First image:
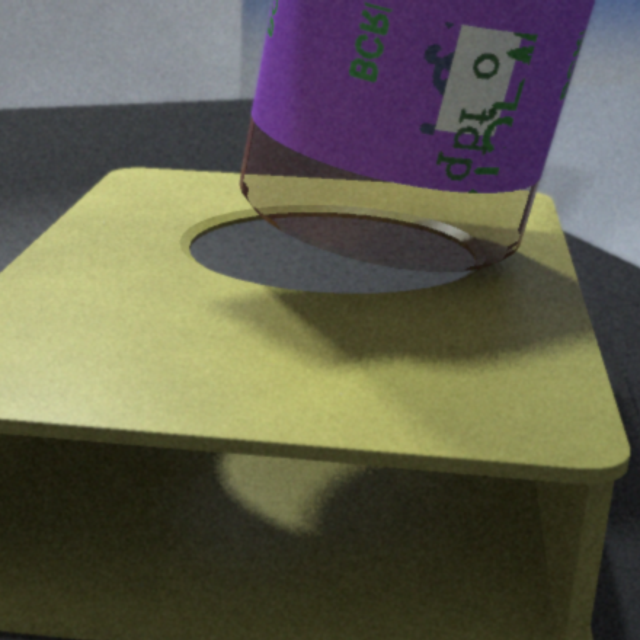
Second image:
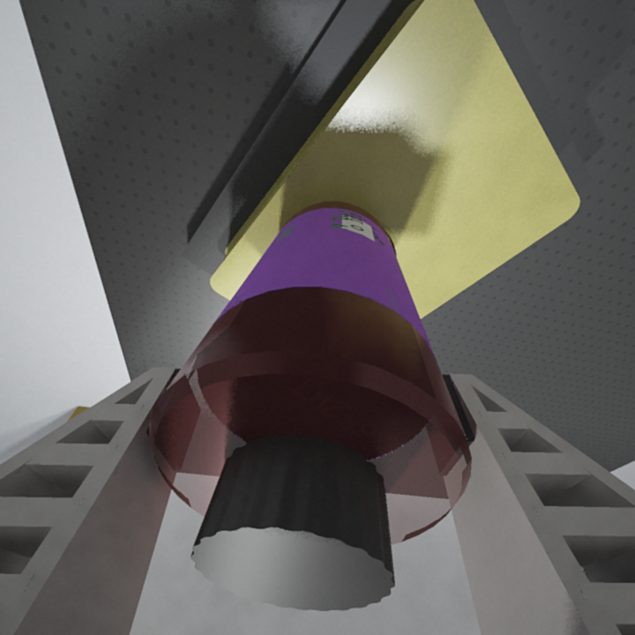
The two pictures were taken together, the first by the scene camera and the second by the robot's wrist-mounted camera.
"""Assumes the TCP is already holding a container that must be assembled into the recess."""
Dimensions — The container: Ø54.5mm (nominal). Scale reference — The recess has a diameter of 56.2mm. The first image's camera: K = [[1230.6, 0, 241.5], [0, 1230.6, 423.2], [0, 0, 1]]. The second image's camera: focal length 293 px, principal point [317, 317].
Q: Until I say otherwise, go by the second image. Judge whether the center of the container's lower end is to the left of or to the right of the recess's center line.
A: left
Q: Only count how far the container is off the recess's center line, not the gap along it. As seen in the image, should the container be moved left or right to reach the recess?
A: Right
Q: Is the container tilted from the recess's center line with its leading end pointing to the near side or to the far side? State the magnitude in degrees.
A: far side, 9°
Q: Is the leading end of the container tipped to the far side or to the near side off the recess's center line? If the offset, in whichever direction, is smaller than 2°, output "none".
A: far side
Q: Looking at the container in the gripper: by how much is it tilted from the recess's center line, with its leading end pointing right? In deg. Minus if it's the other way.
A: 4
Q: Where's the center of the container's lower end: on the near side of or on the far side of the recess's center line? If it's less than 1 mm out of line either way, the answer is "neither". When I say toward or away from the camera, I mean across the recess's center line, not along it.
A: near side
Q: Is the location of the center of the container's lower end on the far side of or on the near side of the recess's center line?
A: near side
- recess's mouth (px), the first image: [332, 244]
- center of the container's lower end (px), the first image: [377, 217]
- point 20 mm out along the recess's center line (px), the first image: [337, 141]
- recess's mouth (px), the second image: [340, 269]
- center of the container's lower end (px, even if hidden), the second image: [332, 262]
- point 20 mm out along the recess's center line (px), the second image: [342, 292]
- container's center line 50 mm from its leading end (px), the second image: [324, 319]
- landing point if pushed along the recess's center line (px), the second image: [331, 255]
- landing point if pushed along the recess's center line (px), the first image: [375, 251]
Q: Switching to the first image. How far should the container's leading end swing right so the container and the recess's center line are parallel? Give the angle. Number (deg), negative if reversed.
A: 9
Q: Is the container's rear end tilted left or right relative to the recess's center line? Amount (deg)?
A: right, 9°
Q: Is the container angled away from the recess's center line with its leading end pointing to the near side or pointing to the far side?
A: far side
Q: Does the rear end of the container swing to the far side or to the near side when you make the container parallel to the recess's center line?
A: far side
